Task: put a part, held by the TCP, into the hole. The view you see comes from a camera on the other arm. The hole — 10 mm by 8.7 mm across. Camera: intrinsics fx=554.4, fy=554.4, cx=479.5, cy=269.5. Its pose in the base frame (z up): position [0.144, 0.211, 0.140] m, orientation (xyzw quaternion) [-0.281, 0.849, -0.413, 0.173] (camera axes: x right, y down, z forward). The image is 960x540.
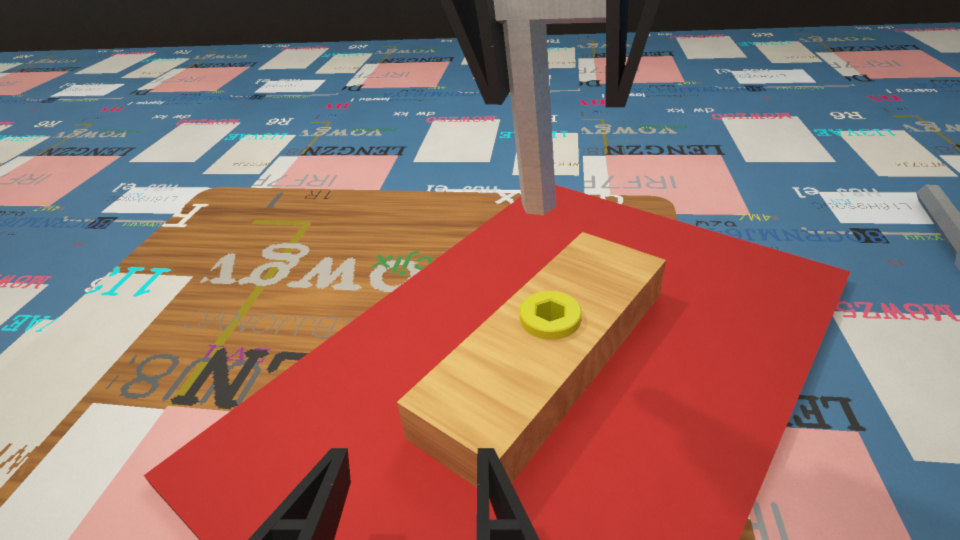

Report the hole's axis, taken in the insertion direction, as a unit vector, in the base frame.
[0.00, 0.00, -1.00]

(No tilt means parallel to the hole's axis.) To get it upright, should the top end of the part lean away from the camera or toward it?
away

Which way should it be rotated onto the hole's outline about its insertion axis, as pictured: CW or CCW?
CW

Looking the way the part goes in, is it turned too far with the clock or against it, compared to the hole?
Against it

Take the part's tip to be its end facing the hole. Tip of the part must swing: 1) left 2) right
1

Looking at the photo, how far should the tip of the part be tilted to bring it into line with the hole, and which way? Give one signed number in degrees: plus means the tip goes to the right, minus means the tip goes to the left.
-3.8°

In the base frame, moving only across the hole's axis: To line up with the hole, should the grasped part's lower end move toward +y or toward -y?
-y

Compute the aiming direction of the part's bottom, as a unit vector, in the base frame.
[-0.01, -0.12, -0.99]

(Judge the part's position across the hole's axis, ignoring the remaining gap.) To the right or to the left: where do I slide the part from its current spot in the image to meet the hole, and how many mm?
To the right, 4 mm

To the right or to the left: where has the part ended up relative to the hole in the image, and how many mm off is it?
To the left, 4 mm

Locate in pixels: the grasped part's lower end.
(539, 206)

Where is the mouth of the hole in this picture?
(550, 309)

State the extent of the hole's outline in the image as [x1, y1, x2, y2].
[536, 299, 564, 319]

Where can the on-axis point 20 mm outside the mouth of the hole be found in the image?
(551, 257)

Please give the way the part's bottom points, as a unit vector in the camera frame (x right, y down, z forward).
[0.14, 0.74, 0.66]

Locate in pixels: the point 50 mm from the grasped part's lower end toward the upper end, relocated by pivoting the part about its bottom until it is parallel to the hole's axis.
(539, 9)

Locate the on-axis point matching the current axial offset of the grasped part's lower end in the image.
(552, 206)

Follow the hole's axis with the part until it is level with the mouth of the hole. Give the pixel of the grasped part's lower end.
(538, 309)
